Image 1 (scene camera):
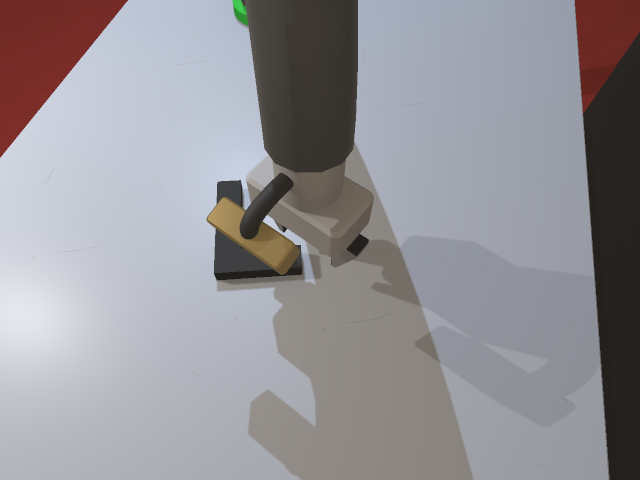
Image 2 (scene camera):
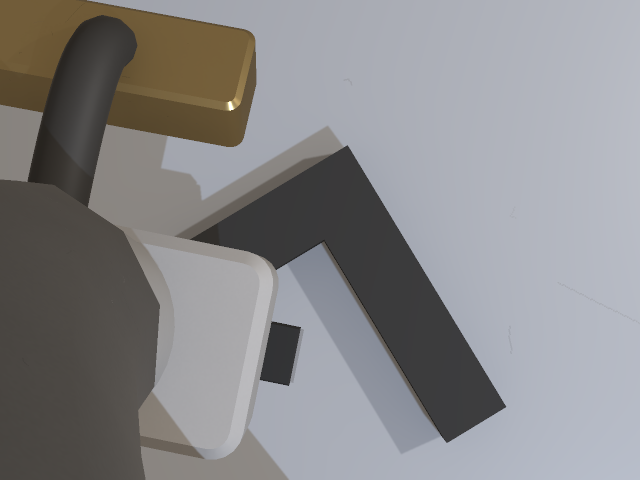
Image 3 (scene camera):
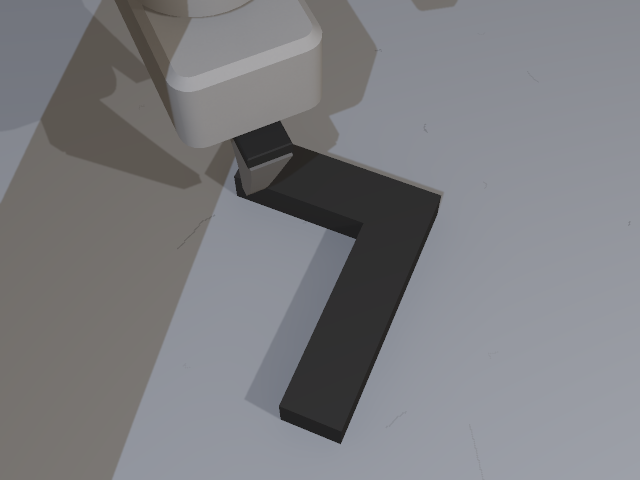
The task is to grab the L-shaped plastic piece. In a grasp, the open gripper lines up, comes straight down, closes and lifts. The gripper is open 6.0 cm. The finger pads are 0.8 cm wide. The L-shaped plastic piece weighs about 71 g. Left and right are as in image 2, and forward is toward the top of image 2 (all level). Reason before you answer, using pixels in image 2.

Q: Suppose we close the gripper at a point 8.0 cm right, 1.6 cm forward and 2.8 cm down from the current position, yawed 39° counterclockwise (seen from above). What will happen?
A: Open fingertips: (292, 303) and (426, 233)
Their height above the table: 0.4 cm
Way in: clear.
The fingers overlap it by 1.2 cm from their tips.
Width at the pads: 2.6 cm
Once gripped, the pads press on it head-on.
Weight: about 71 g
Center of mass: (340, 278), 1.5 cm horizontally from the middle of where it's gripped
The pads can hold that.
Answer: It's held firmly, and lifts cleanly.
